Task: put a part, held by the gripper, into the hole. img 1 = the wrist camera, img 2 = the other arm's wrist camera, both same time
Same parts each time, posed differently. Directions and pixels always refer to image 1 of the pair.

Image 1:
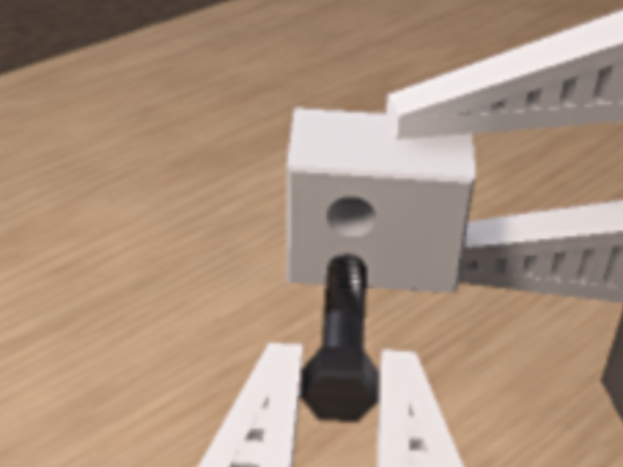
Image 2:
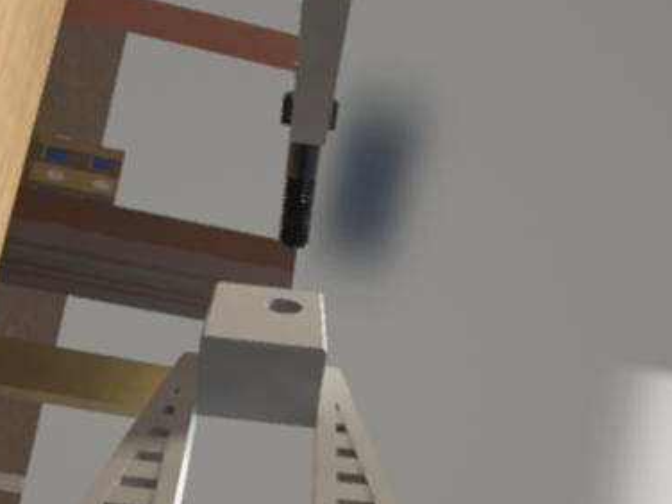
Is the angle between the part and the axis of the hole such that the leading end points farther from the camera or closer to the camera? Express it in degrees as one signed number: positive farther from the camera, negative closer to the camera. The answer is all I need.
0.0
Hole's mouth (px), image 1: [351, 216]

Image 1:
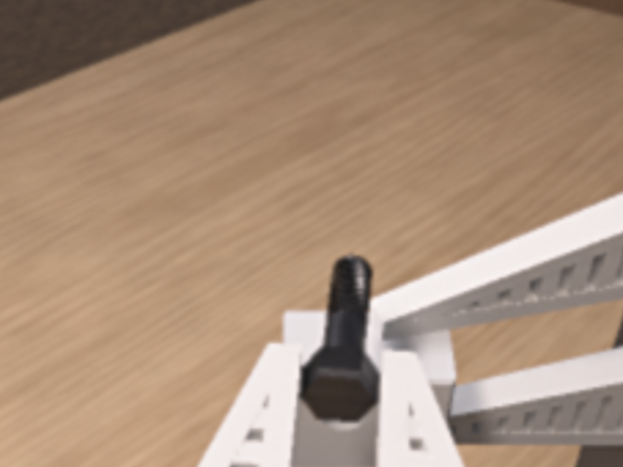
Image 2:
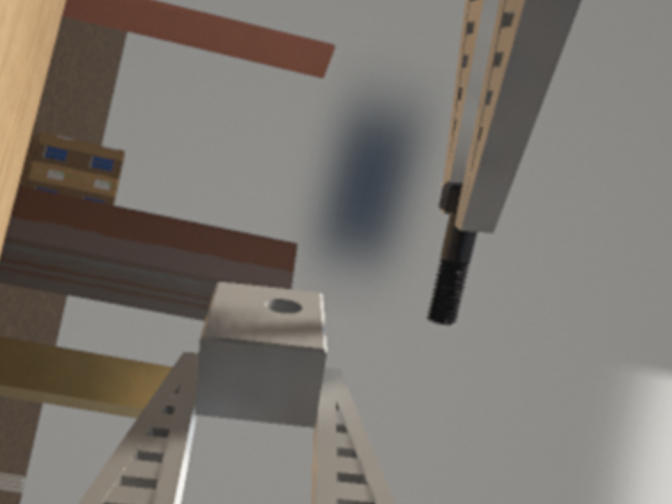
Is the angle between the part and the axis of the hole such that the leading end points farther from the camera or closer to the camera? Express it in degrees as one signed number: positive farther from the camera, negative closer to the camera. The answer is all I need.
+1.4
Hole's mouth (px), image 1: [343, 415]
